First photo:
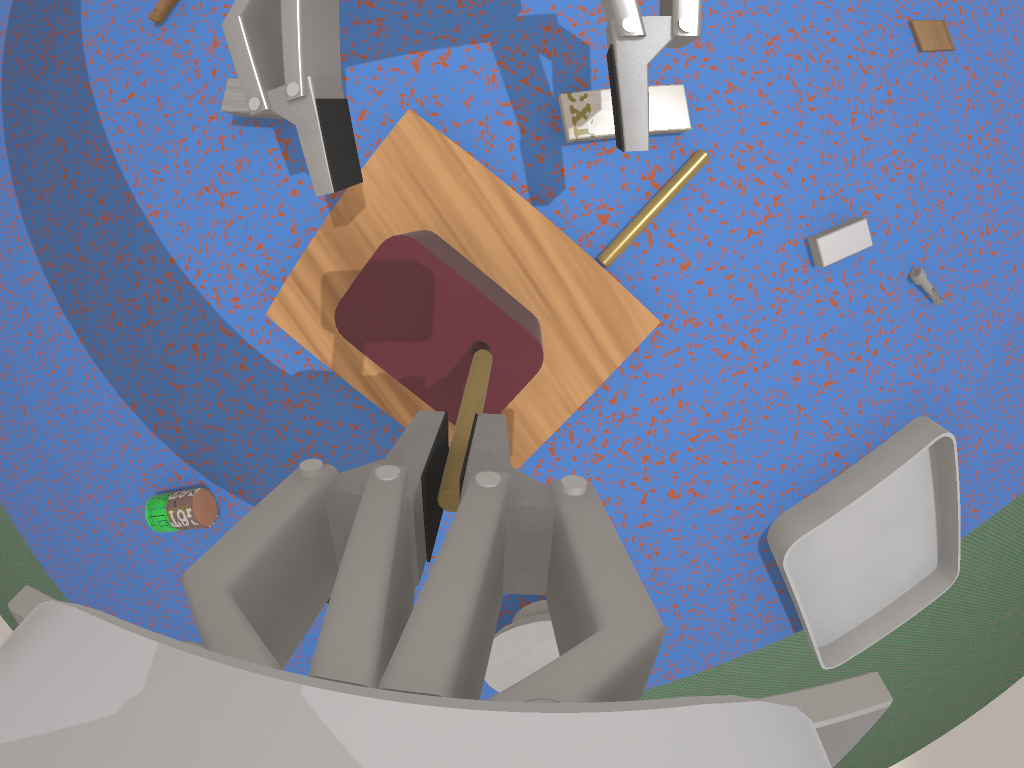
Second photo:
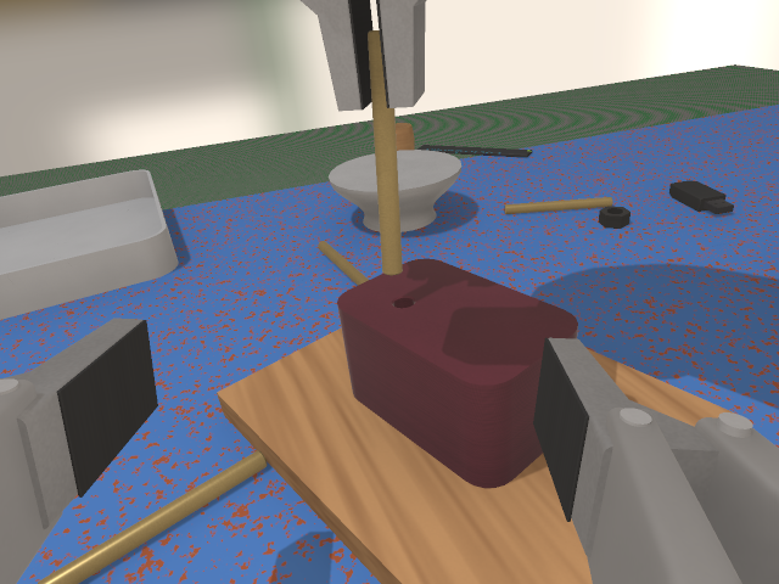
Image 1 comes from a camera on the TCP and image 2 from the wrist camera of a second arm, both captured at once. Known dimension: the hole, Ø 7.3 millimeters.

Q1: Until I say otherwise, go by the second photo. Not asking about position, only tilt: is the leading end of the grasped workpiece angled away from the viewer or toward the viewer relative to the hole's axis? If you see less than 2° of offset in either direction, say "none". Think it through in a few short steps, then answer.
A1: If it were straight, the grasped workpiece would be seen about 63° from end-on
It's seen about 72° from end-on
Its tail end leans 72 - 63 = 9° away from the viewer, so its leading end points toward the viewer
Final answer: toward

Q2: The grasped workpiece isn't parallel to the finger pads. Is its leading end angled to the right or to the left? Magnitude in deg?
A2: left, 1°

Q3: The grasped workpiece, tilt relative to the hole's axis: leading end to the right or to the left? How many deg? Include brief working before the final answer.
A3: Leading end at (392, 272)
50 mm back along its center line: (383, 113)
If it were straight, that would be at (375, 117)
The difference has a component of 8.6 px to the right
At about 3.43 px/mm, that's 8.6 / 3.43 = 2.5 mm
Its tail end leans asin(2.5 / 50) = 3° that way, so its leading end points to the left
Final answer: left, 3°

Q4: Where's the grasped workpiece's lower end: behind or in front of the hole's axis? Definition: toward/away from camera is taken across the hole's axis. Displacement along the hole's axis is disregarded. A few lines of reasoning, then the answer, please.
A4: The second photo: leading end at (392, 272), hole at (403, 301)
The first photo: leading end at (483, 357), hole at (479, 351)
Let g be the gap along the axis, d the offset away from the second photo's camera, and s the offset to the right in the second photo
s ≈ -2.6 mm
In the second photo it looks 10.0 mm out along the axis: 0.86 g + 0.51 d = 10.0
In the first photo it looks 1.7 mm out along the axis: 0.3 g + 0.83 d + 0.48 s = 1.7
Solving: g = 12.1 mm, d = -0.8 mm
Final answer: in front
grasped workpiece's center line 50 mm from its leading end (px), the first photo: (464, 444)
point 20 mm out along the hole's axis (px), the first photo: (474, 368)
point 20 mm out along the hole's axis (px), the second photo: (398, 248)
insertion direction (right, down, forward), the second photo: [0.09, 0.86, 0.50]
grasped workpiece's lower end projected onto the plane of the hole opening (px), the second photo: (396, 303)
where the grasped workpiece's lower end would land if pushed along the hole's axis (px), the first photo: (485, 347)

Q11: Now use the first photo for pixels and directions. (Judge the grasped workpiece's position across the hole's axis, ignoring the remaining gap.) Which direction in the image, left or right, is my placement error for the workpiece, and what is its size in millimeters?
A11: Right, 1.9 mm
